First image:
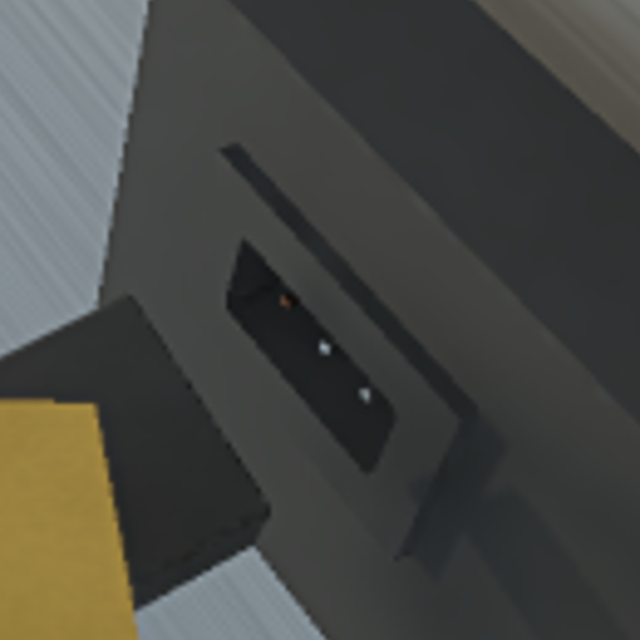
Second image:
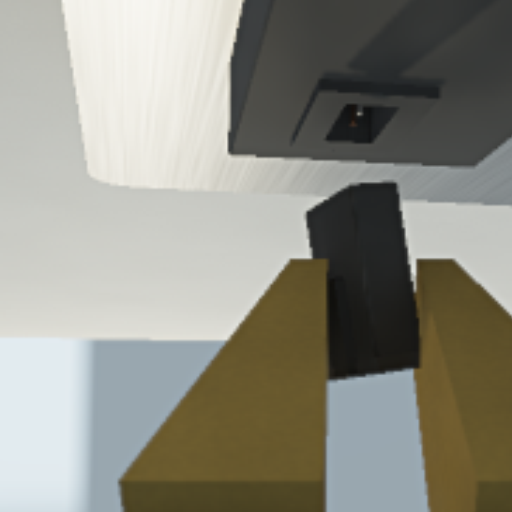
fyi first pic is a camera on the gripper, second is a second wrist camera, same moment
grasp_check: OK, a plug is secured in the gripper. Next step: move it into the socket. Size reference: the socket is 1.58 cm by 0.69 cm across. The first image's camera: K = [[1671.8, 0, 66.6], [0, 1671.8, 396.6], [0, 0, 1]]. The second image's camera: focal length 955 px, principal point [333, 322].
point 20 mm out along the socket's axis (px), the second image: [360, 275]

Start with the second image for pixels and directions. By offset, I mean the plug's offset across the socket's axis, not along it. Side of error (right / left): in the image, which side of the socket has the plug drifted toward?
Left

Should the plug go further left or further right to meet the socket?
right
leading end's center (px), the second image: [348, 197]
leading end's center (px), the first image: [193, 418]

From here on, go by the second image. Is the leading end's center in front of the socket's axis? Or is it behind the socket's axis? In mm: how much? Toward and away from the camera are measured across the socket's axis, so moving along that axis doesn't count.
2 mm in front

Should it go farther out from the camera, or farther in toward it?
Farther out from the camera, 2 mm.

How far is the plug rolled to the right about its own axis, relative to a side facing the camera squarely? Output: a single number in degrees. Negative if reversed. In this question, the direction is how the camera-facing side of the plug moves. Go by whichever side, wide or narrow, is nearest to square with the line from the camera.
+25
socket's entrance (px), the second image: [359, 125]
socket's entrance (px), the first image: [305, 356]

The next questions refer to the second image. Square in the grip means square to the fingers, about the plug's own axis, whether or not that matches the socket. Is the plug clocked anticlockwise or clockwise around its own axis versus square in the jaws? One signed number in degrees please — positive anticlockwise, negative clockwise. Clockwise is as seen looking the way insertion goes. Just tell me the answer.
-23
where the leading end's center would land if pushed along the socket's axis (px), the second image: [348, 120]

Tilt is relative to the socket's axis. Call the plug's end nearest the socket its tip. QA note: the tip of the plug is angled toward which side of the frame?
Left

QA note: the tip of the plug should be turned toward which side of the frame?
Right
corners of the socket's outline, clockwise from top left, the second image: [345, 103], [400, 107], [372, 143], [323, 141]
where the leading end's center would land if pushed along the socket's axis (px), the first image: [328, 356]
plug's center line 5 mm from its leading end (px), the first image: [120, 457]

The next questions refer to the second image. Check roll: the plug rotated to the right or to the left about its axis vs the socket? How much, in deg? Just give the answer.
12 degrees right

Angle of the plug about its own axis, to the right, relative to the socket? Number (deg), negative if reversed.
+12
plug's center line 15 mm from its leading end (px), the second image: [366, 312]

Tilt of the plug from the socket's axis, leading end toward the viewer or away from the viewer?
toward
